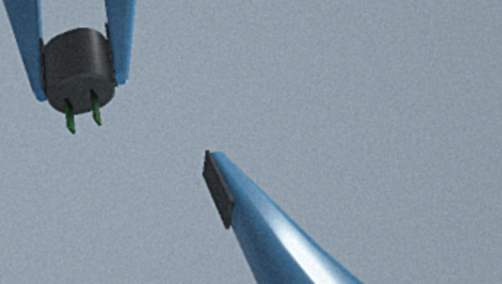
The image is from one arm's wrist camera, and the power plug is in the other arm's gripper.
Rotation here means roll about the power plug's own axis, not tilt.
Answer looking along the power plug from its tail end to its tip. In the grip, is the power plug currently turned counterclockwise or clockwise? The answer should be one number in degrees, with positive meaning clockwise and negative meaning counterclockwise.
11
